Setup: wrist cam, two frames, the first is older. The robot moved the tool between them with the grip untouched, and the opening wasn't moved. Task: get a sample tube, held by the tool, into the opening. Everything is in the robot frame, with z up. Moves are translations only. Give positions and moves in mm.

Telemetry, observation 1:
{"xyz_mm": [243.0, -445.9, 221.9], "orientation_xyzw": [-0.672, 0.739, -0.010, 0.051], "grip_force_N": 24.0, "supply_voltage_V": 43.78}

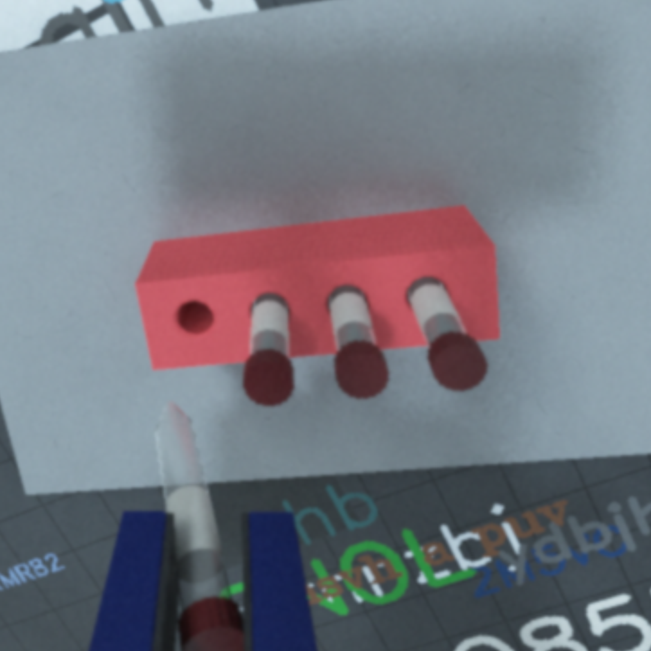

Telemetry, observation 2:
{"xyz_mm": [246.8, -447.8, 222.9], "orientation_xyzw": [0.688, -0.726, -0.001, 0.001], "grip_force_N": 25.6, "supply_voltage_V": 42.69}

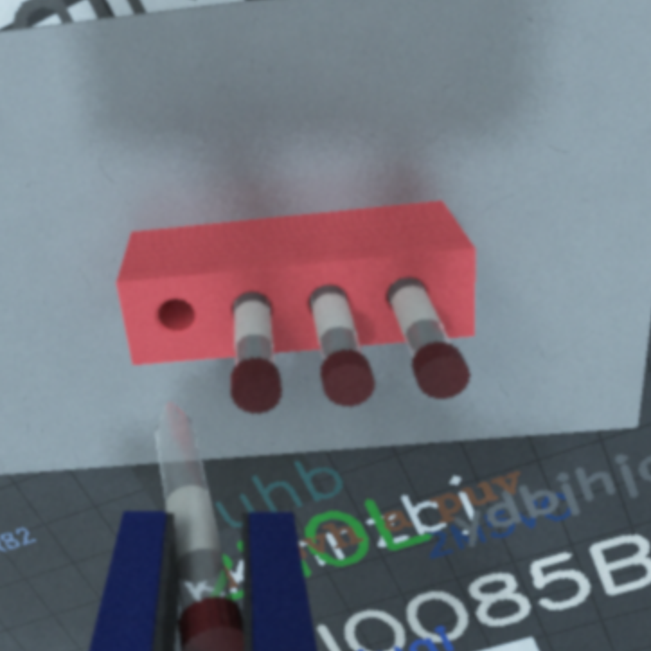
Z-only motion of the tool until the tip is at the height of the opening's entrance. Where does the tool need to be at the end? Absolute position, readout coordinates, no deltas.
[246.8, -447.8, 203.9]
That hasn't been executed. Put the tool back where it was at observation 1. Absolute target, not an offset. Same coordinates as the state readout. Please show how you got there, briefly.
Now at [246.8, -447.8, 222.9]
Move by [-3.8, 1.9, -1.0]
x: 246.8 - 3.8 = 243.0
y: -447.8 + 1.9 = -445.9
z: 222.9 - 1.0 = 221.9
=> [243.0, -445.9, 221.9]
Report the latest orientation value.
[0.688, -0.726, -0.001, 0.001]
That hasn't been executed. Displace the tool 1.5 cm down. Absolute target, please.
[246.8, -447.8, 207.9]
